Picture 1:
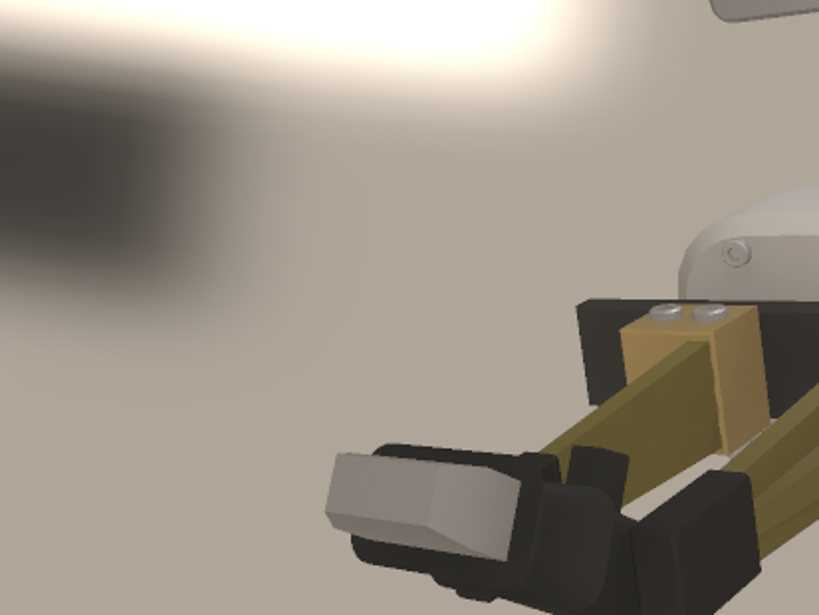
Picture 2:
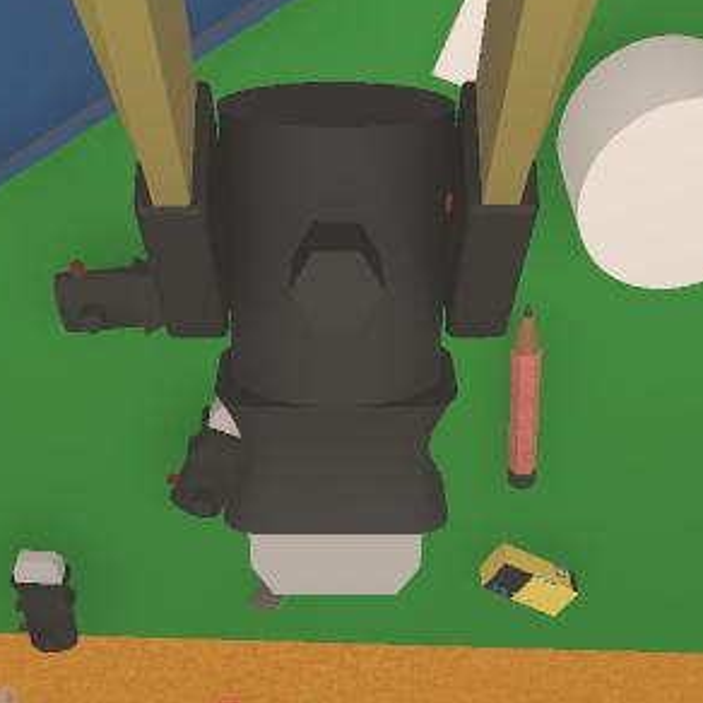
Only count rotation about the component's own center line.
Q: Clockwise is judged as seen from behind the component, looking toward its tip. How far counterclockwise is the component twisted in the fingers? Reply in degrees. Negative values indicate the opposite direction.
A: 0.0
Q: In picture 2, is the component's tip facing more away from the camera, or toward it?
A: away
